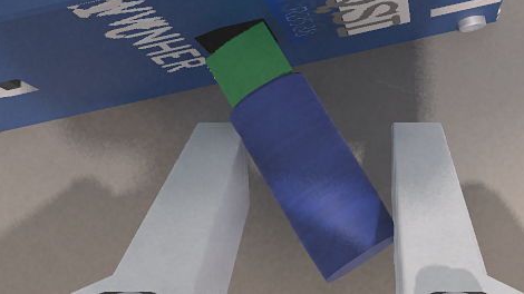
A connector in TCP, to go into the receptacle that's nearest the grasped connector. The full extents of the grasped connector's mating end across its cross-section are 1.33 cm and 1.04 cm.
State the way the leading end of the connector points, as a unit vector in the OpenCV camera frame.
[-0.53, -0.79, 0.30]
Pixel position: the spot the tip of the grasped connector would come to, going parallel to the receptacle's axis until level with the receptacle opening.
[236, 37]
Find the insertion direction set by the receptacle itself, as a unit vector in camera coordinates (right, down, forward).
[-0.21, -0.93, 0.30]
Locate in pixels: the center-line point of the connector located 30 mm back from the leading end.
[338, 215]
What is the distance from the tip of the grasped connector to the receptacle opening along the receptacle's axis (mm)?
2 mm
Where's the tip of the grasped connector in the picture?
[238, 50]
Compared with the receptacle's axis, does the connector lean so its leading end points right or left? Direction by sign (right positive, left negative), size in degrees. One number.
-20
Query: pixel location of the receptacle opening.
[236, 38]
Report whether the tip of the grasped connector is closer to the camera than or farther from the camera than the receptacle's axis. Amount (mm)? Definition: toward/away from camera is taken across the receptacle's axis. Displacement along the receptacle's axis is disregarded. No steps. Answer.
0 mm
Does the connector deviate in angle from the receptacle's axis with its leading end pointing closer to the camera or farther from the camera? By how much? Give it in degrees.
Farther, 4°
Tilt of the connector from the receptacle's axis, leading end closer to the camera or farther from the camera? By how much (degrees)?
Farther, 4°
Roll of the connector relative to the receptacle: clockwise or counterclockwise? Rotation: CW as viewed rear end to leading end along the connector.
Clockwise
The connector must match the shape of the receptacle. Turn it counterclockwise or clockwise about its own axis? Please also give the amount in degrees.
Counterclockwise, 4°
